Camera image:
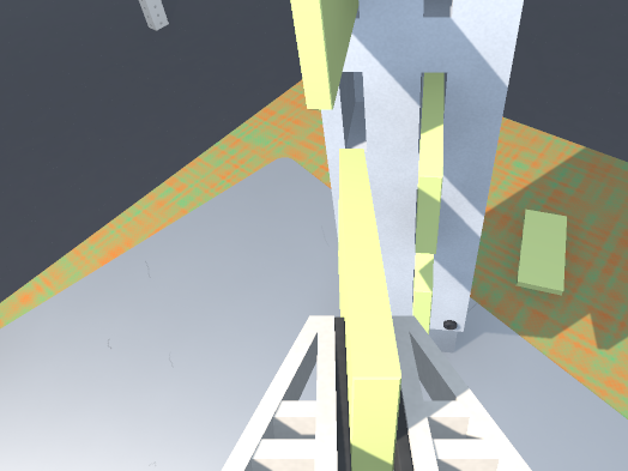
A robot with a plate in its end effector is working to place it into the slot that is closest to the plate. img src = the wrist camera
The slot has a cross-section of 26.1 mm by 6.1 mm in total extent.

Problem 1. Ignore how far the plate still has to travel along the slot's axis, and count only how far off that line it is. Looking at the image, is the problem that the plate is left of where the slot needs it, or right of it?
It's right of it.
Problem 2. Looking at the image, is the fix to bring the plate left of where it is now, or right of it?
The fix is to bring it left.
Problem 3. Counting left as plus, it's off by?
-3.1 mm
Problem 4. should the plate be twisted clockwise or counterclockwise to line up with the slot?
counterclockwise
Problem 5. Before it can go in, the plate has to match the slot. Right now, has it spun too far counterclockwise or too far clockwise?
clockwise
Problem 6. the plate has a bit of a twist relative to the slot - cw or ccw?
cw
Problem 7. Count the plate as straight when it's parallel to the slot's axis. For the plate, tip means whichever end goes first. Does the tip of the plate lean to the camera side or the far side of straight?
It leans to the far side, by 21°.
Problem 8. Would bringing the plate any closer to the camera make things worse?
Yes
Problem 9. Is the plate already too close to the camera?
Yes
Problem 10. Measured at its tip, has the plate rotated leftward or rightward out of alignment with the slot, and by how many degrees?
Leftward, 7°
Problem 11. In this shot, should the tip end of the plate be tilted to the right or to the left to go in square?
It should be tilted to the right.
